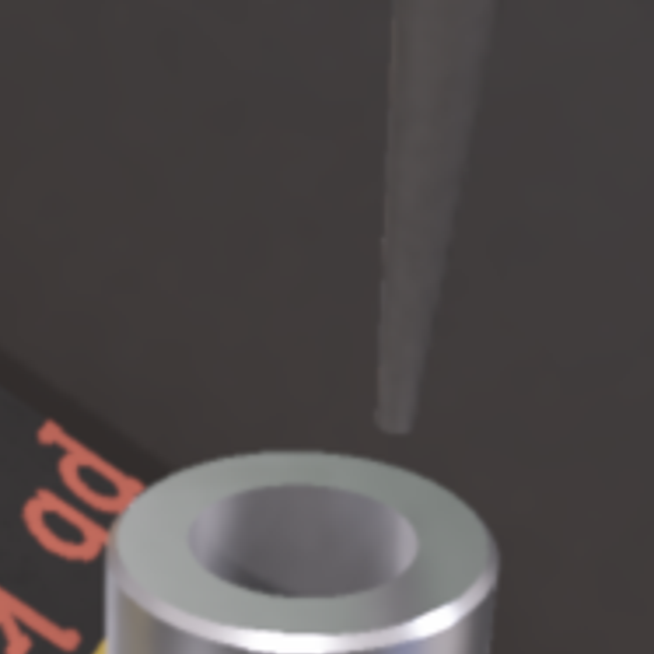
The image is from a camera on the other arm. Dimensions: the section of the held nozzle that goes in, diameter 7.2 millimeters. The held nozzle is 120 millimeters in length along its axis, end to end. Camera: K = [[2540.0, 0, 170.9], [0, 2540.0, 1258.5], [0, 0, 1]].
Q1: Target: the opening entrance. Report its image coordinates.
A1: (302, 539)
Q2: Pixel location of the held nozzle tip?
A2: (395, 423)
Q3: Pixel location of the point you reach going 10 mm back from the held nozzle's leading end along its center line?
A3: (427, 167)
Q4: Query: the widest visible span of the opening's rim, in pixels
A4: 230
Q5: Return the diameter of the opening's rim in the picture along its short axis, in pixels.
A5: 113
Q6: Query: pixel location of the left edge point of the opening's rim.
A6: (187, 534)
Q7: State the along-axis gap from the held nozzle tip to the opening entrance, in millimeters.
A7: 2
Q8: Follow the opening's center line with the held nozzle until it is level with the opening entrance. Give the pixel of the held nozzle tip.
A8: (391, 475)
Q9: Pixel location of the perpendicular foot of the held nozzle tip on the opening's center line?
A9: (305, 486)
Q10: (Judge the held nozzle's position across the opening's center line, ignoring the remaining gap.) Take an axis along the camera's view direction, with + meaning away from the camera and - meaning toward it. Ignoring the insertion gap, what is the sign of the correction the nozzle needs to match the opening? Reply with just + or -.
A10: -
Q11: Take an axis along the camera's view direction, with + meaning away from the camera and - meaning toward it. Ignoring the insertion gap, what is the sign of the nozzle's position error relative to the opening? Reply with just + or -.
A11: +
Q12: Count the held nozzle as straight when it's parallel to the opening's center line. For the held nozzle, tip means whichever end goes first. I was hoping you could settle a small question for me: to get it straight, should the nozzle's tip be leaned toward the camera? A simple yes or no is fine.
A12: Yes
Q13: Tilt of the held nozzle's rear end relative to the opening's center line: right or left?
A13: Right
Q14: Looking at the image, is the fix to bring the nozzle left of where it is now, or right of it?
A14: The fix is to bring it left.
